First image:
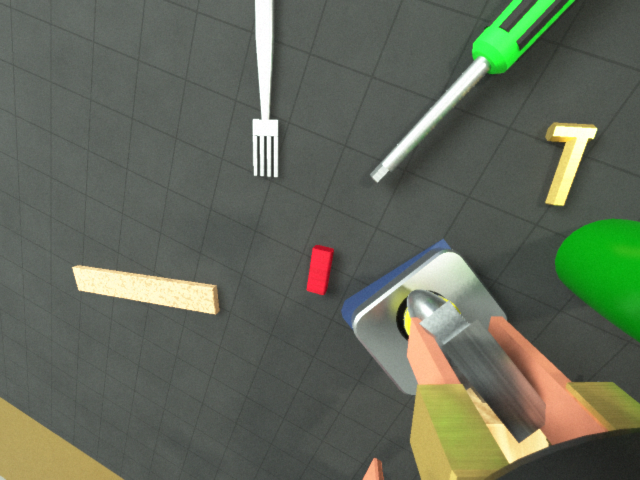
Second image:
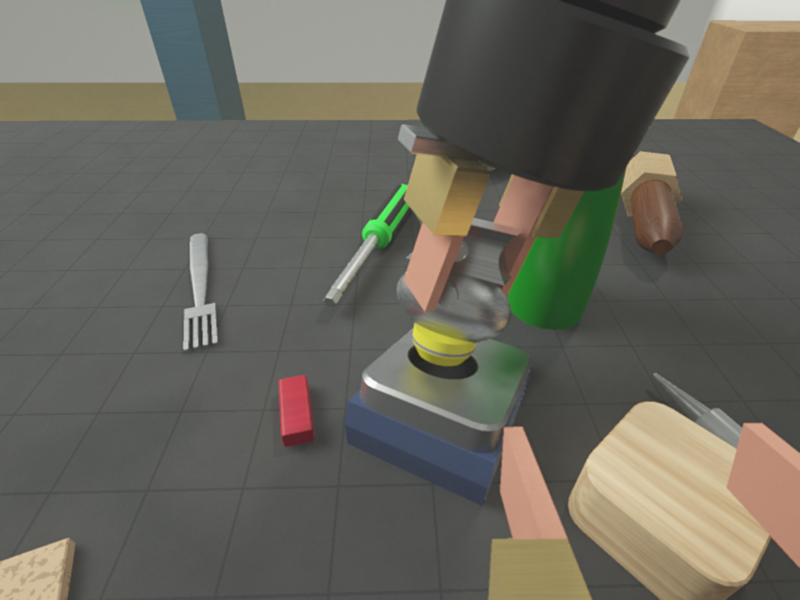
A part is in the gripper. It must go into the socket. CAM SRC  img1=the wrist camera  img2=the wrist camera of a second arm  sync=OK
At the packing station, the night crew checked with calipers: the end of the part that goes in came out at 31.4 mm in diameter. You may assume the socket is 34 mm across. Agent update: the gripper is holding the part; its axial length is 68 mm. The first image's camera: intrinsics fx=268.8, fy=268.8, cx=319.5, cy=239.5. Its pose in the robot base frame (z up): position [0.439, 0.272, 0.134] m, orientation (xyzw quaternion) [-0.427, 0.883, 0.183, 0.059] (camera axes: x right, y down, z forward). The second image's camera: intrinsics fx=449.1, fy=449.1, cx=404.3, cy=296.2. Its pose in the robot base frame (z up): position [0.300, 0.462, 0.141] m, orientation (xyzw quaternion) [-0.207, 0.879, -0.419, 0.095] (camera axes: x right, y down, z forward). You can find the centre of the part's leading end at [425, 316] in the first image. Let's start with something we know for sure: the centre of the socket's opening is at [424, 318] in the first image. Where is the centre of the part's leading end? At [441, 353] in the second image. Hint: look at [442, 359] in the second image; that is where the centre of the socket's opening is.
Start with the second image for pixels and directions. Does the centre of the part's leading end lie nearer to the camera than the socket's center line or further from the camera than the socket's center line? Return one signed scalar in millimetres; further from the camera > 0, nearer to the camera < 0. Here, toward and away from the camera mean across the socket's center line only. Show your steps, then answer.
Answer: The second image: tip at [441, 353], socket at [442, 359]
The first image: tip at [425, 316], socket at [424, 318]
Let g be the gap along the axis, d the offset away from the second image's camera, and s the offset to the right in the second image
s ≈ -1.4 mm
In the second image it looks 2.6 mm out along the axis: 0.88 g + 0.48 d = 2.6
In the first image it looks -1.4 mm across the axis (down is positive): -0.99 d - 0.12 s = -1.4
Solving: g = 2.1 mm, d = 1.6 mm
So: 1.6

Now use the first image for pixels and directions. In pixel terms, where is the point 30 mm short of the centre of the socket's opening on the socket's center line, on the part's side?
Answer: [447, 339]

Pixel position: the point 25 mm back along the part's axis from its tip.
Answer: [444, 332]

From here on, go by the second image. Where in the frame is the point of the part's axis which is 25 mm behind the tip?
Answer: [450, 308]

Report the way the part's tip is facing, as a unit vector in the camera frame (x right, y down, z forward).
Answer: [-0.15, 0.92, 0.36]

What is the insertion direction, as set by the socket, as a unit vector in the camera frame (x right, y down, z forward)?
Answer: [-0.15, 0.92, 0.37]

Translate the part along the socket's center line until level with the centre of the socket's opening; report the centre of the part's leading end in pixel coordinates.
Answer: [440, 357]

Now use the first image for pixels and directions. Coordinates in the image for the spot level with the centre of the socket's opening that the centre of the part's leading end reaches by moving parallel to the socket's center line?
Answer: [424, 315]
